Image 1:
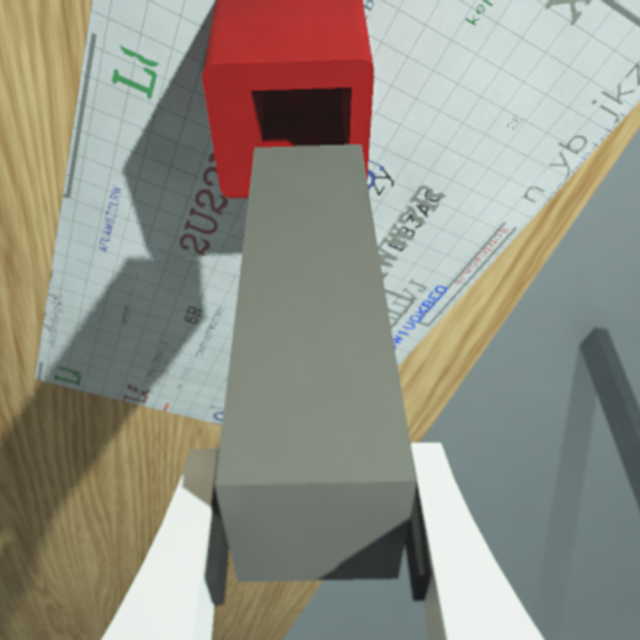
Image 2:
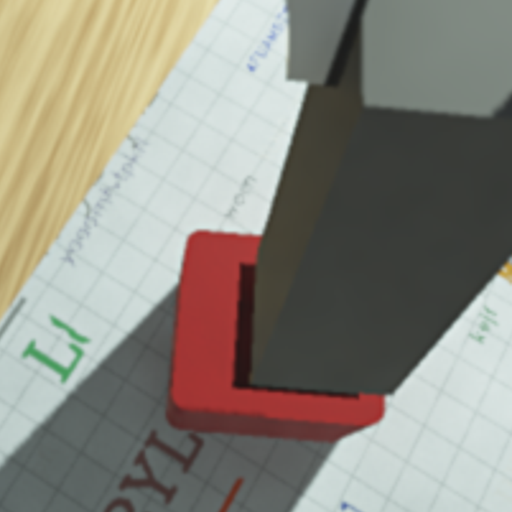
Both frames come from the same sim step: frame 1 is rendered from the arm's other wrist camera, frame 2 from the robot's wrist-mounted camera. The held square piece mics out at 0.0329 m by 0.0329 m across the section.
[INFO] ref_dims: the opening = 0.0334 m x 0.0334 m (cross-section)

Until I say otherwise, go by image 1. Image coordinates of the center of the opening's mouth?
(302, 138)
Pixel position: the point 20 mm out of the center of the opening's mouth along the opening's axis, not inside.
(303, 170)
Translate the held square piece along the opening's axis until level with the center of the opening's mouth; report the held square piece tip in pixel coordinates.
(307, 146)
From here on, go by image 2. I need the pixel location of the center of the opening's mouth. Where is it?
(298, 329)
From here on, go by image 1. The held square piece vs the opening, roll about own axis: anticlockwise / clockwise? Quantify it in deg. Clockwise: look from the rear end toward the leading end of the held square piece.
0°
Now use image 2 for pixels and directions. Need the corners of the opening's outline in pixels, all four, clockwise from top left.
(239, 262), (360, 273), (358, 399), (231, 388)
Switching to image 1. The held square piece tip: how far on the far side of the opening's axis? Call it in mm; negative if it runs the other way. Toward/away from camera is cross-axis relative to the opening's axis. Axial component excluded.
3
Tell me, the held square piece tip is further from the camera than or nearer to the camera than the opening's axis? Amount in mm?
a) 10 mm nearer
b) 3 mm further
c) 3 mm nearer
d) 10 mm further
b
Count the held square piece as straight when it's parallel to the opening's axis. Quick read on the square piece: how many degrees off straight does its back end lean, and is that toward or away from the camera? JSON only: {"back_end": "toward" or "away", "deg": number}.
{"back_end": "toward", "deg": 8}
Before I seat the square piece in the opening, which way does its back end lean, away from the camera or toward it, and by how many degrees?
Toward the camera, by 8 degrees.
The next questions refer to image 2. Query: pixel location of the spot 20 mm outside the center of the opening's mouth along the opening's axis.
(309, 315)
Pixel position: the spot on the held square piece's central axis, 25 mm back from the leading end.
(341, 285)
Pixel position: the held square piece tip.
(322, 321)
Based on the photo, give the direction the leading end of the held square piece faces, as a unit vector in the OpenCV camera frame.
[-0.07, 0.52, 0.85]
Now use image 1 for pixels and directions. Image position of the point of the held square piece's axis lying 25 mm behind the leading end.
(309, 237)
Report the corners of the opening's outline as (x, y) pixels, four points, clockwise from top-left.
(250, 90), (352, 87), (348, 179), (259, 182)
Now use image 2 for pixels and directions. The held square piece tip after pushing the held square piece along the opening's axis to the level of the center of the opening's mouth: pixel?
(303, 342)
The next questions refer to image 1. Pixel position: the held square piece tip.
(309, 197)
